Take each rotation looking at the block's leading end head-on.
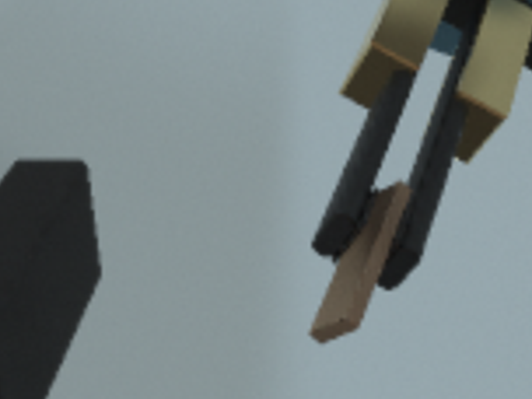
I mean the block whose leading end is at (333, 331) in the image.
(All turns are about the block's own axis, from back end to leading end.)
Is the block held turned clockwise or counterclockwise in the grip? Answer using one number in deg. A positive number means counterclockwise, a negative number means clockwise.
-18
